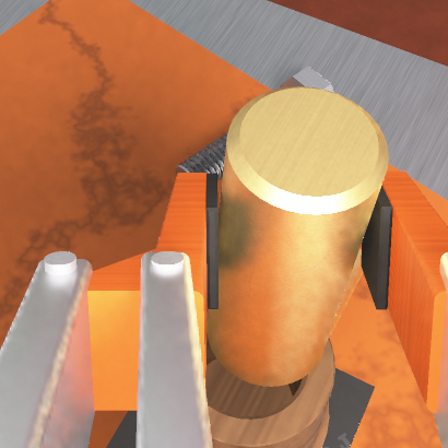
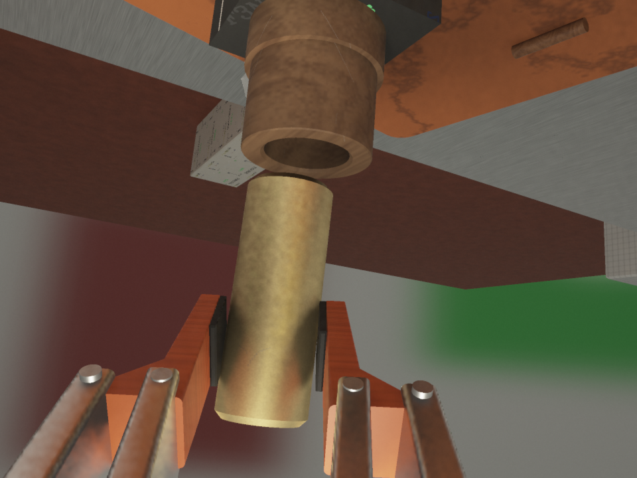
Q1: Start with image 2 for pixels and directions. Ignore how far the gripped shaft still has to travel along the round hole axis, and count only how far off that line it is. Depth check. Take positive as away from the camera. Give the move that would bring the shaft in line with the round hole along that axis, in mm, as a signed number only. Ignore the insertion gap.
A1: -1.9
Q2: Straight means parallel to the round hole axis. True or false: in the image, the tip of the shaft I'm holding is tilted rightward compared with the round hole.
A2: True
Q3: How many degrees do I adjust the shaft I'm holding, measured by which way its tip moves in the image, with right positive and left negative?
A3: -2°
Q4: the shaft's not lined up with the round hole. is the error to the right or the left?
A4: to the left
